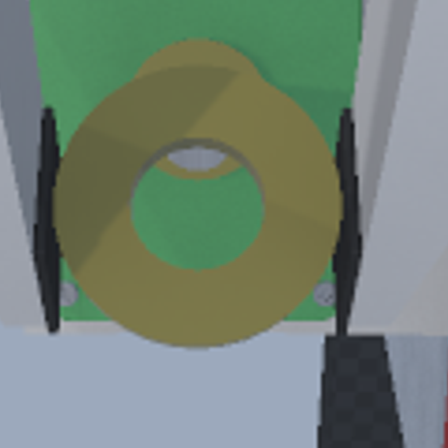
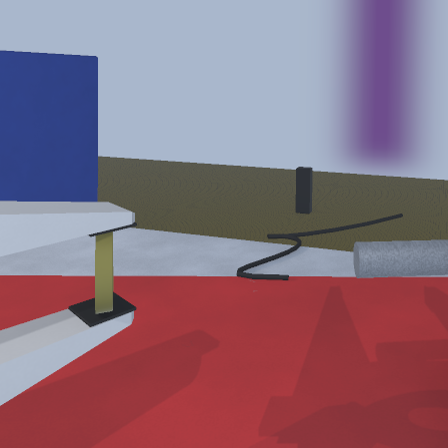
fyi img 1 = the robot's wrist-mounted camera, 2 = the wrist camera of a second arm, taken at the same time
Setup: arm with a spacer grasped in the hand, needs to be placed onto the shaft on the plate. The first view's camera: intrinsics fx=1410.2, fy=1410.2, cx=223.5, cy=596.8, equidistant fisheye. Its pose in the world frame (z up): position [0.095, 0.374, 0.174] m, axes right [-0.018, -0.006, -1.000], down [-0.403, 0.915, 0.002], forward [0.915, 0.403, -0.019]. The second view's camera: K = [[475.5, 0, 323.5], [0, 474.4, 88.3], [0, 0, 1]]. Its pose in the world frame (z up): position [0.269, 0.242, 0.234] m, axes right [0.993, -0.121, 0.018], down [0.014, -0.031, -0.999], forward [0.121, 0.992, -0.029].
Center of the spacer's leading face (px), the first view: (197, 211)
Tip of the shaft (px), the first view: (197, 132)
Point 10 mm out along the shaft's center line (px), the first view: (197, 139)
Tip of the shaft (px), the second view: (356, 259)
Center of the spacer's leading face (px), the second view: (113, 266)
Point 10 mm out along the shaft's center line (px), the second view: (325, 260)
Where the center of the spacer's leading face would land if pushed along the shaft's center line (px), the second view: (355, 259)
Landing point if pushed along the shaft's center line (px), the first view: (197, 137)
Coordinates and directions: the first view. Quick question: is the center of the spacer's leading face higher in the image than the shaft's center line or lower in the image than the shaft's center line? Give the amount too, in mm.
Lower, 1 mm
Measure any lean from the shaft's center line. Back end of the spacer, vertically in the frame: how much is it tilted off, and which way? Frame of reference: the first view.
17°, up
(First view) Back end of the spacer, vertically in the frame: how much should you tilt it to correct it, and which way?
17°, down
